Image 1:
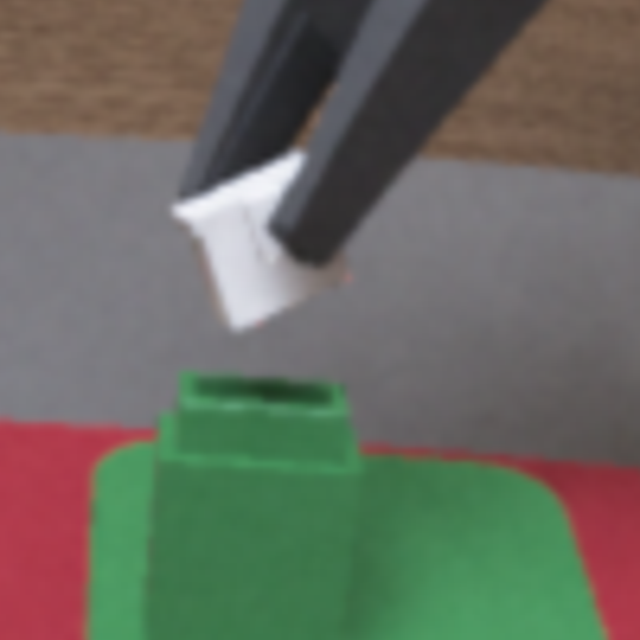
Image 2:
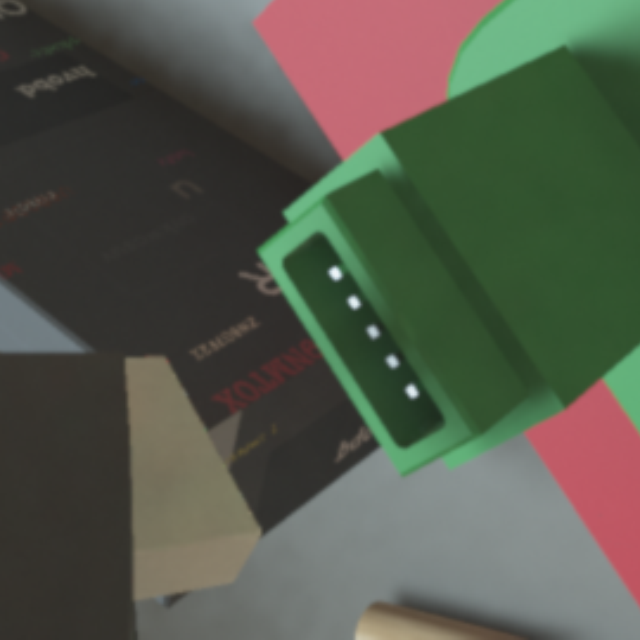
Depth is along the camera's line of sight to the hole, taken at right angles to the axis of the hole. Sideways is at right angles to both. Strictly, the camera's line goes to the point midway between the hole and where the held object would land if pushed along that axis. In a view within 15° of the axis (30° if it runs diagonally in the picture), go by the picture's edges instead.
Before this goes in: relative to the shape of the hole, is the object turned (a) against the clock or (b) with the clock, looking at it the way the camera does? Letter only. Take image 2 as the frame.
a
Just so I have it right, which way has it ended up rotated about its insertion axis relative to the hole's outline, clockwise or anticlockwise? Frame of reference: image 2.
Anticlockwise
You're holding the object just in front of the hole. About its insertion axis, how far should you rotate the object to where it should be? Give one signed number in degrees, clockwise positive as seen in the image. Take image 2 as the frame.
+23.1°
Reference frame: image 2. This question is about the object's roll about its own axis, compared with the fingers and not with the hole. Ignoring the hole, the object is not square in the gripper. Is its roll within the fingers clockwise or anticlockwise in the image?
Clockwise
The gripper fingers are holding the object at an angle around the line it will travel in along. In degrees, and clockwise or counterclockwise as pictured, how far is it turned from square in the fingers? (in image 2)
21.9 degrees, clockwise
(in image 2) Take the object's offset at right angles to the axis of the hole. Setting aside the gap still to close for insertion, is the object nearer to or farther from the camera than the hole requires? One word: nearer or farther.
farther
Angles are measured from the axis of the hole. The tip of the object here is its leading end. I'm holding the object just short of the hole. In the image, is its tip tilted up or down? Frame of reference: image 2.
Down
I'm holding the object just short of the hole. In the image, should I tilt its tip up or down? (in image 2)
Up
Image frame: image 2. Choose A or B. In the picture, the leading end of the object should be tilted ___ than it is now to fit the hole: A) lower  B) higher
B
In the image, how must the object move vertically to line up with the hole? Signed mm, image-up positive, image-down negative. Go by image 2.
+1.0 mm
